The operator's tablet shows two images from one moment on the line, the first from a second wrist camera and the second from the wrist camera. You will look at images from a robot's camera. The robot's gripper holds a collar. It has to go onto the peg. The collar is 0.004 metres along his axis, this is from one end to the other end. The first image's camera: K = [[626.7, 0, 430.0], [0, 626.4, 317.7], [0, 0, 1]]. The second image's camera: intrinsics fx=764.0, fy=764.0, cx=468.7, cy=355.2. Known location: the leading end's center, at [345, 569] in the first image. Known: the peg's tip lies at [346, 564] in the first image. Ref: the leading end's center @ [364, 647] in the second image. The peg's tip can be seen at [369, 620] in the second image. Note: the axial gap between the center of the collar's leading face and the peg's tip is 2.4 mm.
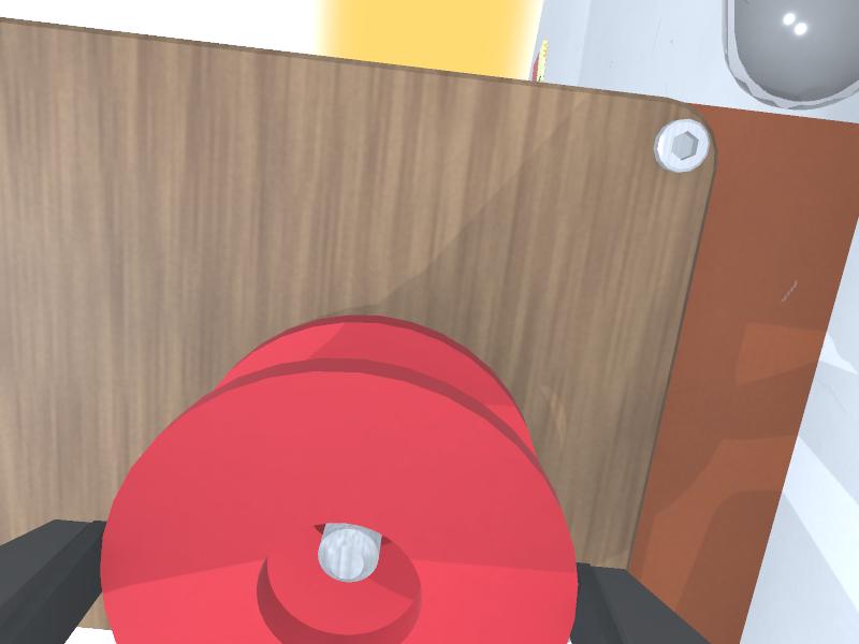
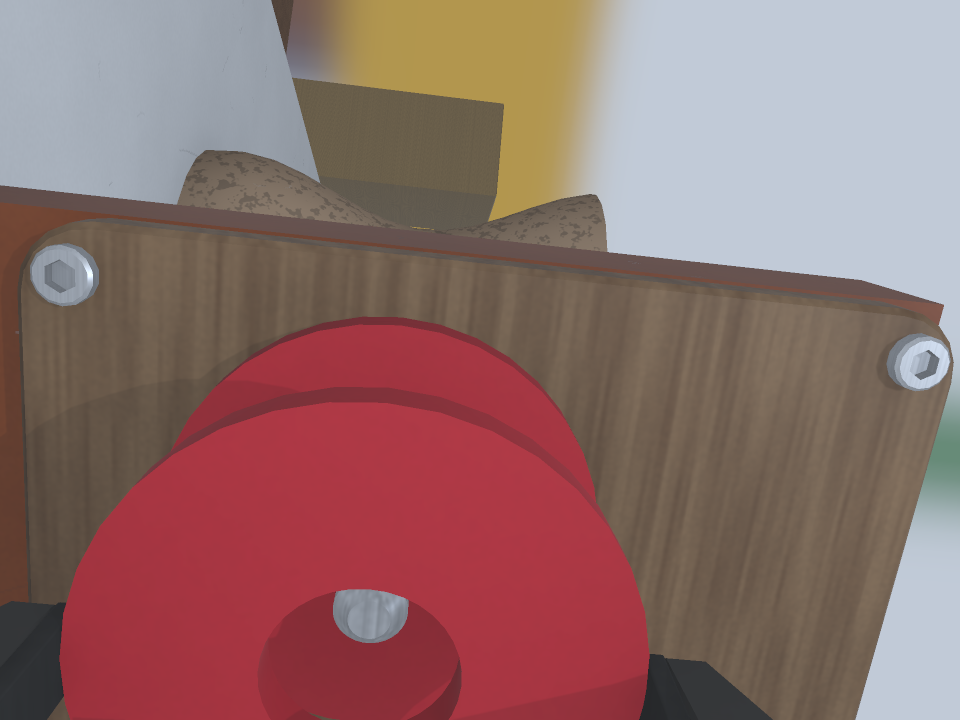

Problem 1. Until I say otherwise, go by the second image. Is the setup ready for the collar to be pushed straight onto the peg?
Yes. It's lined up and straight, so slide it straight on.
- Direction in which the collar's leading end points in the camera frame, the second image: [-0.04, -0.25, 0.97]
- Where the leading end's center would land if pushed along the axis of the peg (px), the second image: [367, 630]
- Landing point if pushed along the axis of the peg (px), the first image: [348, 555]

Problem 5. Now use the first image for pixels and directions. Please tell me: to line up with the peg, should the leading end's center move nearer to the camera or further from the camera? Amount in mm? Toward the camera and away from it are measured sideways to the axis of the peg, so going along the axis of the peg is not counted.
1 mm further

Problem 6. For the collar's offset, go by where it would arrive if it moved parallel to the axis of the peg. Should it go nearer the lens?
No
